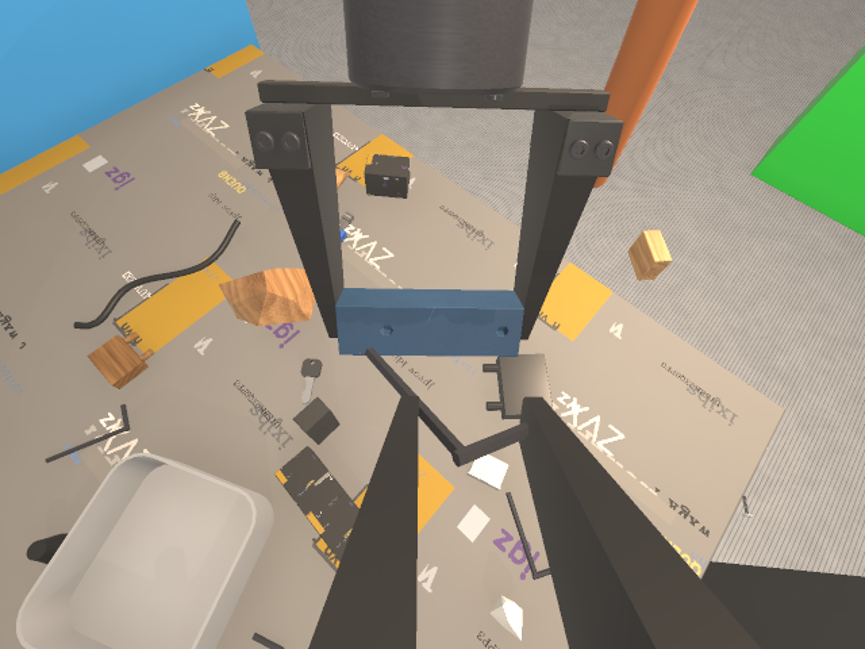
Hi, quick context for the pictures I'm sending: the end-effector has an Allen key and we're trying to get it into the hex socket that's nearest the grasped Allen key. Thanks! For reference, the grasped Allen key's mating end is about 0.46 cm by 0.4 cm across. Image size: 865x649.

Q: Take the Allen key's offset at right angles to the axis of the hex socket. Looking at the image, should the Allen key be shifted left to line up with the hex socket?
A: No

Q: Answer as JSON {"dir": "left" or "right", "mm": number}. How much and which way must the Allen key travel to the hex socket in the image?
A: {"dir": "right", "mm": 5.0}

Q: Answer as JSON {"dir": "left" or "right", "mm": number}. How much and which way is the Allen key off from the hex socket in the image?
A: {"dir": "left", "mm": 5.0}

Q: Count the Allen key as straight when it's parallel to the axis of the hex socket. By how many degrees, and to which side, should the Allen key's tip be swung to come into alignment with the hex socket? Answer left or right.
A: 28 degrees, right
